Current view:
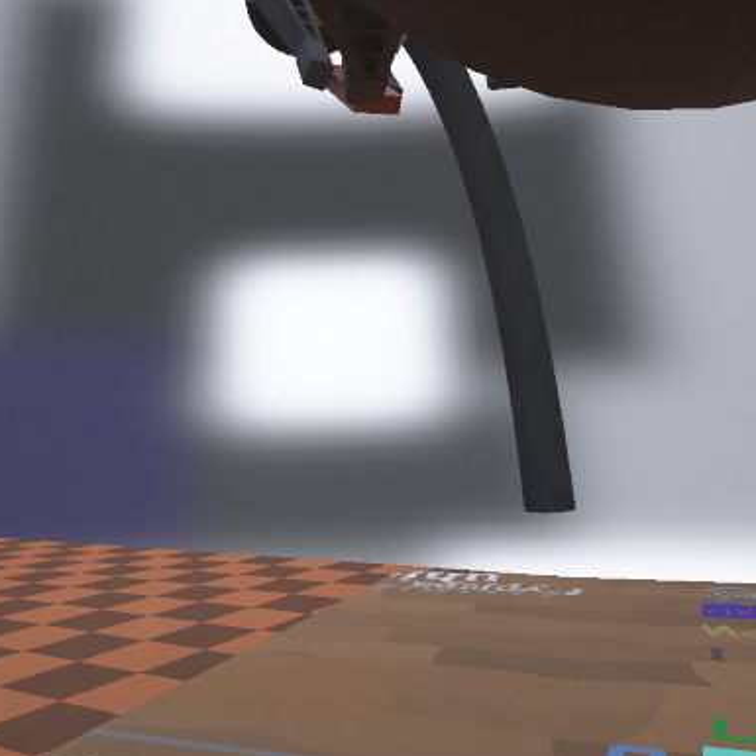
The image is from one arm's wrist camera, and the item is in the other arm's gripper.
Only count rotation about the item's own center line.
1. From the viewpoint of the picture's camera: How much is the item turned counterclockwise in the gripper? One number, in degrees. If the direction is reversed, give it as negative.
13
